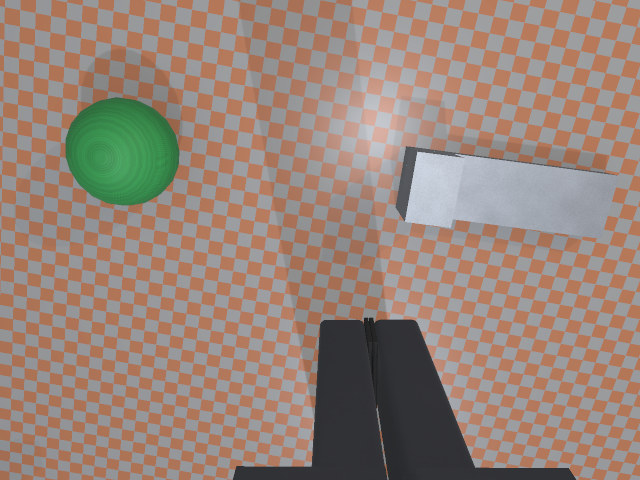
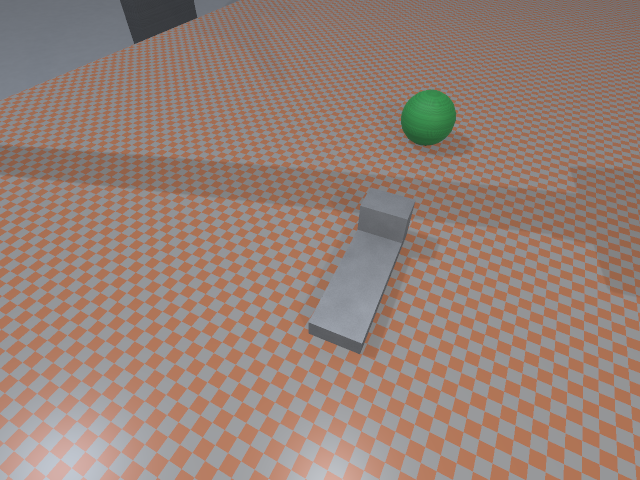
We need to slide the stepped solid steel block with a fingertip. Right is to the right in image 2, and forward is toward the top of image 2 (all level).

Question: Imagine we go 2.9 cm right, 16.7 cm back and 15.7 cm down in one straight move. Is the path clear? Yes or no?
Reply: Yes
